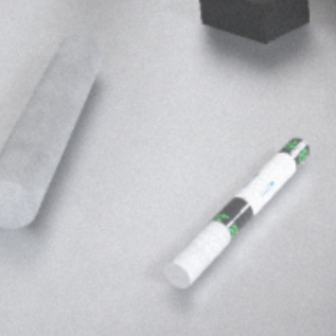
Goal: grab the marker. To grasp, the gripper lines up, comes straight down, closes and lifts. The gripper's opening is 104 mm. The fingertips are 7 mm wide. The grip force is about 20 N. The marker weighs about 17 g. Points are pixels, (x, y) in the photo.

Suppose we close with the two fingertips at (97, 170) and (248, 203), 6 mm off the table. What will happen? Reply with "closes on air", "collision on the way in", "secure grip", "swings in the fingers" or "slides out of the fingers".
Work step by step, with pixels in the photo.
Way in: a finger hits the marker at (245, 193).
Answer: collision on the way in
